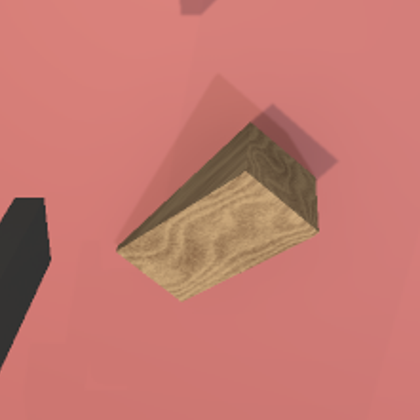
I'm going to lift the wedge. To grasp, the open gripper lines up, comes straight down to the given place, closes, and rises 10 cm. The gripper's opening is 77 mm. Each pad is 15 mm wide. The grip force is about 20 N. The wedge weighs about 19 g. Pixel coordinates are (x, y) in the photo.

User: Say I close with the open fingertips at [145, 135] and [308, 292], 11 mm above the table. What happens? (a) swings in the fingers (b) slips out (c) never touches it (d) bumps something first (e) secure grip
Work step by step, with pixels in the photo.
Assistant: Way in: clear.
The fingers overlap it by 12 mm from their tips.
Width at the pads: 30 mm
Once gripped, the pads press on it about 5° from head-on.
Weight: about 19 g
Center of mass: [231, 213], 0 mm horizontally from the middle of where it's gripped
The pads can hold that.
Answer: e
